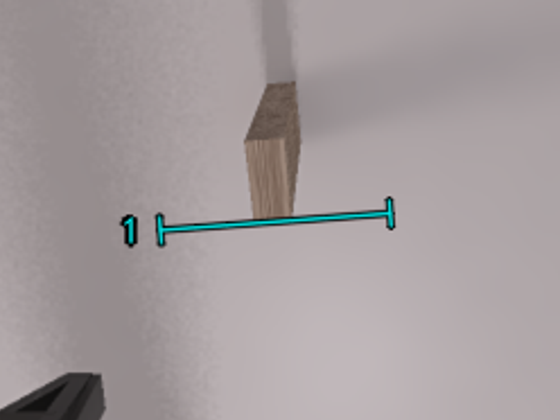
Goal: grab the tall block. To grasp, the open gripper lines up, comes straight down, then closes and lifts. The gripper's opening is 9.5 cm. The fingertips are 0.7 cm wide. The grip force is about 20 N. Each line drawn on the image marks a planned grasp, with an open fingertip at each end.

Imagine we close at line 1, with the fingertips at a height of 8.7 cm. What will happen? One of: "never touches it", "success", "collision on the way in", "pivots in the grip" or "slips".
never touches it
